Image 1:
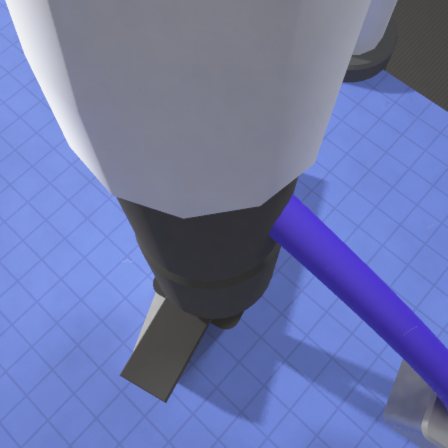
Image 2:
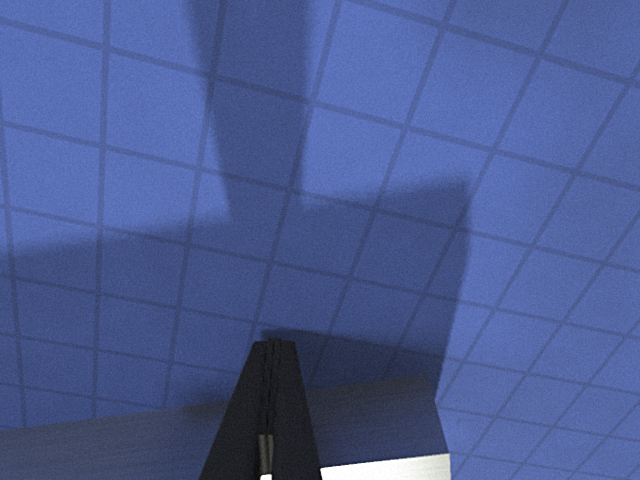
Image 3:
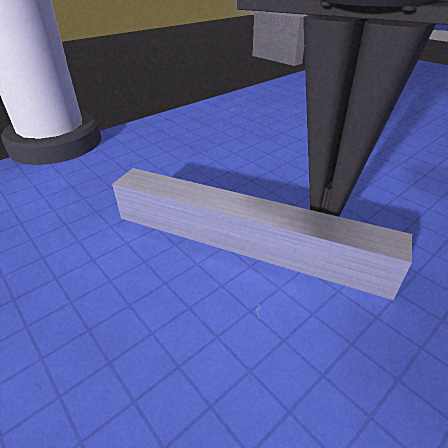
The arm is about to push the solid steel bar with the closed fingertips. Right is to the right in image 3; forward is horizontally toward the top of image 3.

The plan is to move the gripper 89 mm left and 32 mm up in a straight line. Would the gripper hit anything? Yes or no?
Yes
